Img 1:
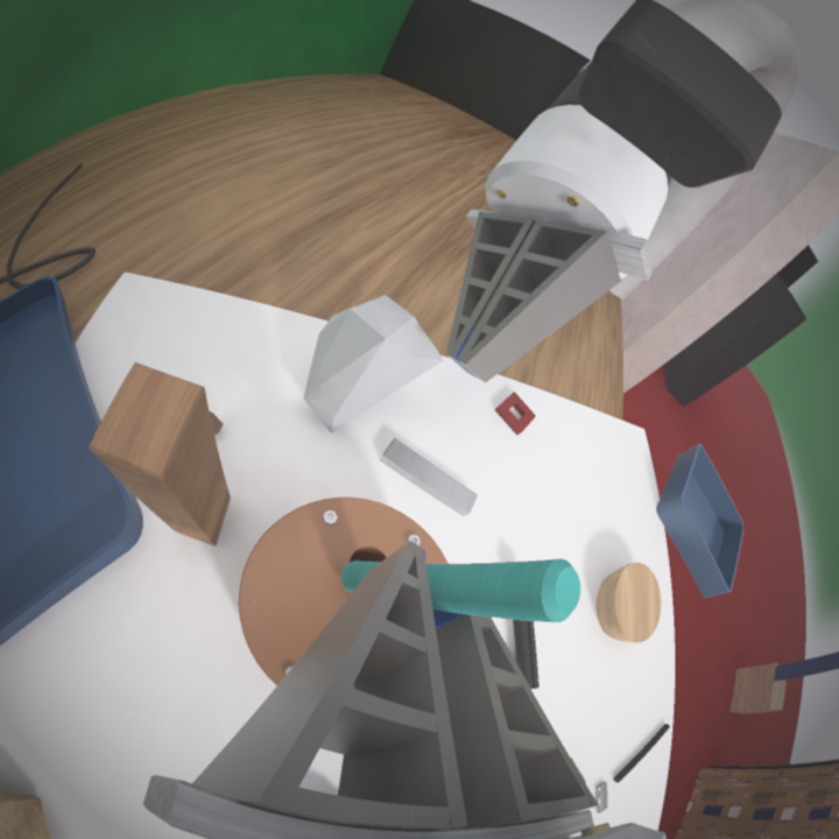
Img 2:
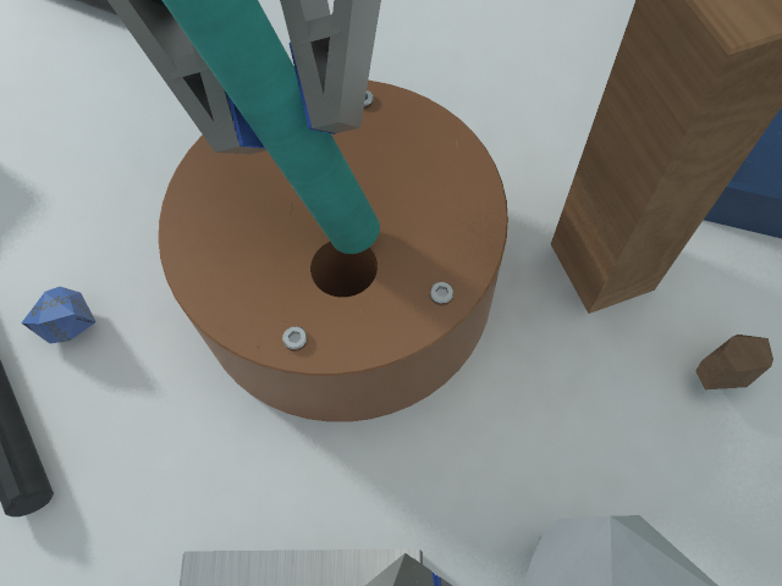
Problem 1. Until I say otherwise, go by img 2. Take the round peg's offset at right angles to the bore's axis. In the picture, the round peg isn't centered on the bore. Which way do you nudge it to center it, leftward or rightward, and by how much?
Leftward, 4.1 mm
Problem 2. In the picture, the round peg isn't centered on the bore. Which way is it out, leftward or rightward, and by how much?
Rightward, 4.1 mm
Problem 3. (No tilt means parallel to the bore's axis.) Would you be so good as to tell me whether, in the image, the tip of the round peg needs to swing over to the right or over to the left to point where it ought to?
It needs to swing 14° over to the left.
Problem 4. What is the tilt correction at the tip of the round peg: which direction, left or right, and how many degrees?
Left, 14°
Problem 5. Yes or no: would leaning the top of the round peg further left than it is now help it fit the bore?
no
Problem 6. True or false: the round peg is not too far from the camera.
False
